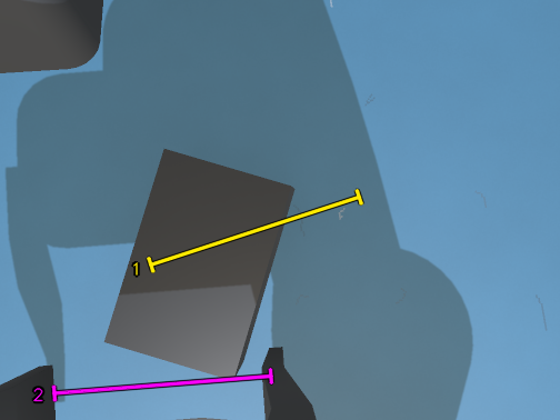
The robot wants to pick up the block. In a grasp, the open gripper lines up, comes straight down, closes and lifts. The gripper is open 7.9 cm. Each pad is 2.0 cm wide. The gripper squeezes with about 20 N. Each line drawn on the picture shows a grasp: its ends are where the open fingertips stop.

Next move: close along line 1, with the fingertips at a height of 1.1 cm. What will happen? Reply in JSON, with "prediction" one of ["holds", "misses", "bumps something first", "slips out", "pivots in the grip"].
{"prediction": "bumps something first"}
